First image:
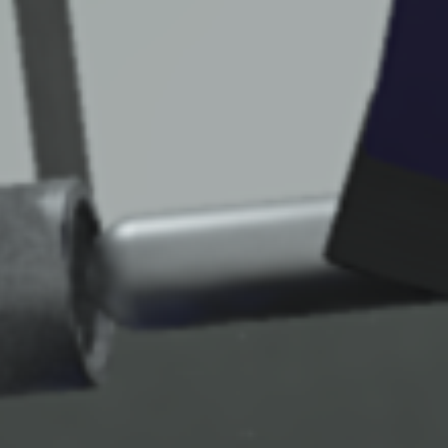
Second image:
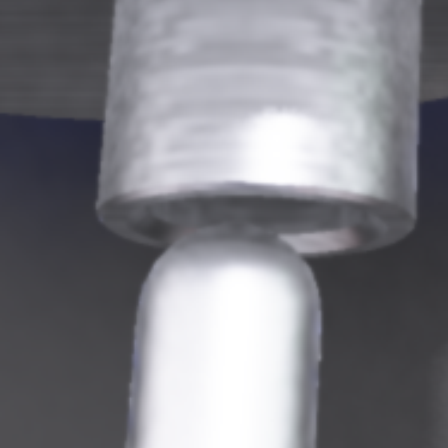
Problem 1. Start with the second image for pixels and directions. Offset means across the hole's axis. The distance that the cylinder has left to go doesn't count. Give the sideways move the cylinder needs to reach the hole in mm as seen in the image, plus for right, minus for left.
+1.4 mm
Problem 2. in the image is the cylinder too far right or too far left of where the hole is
too far left
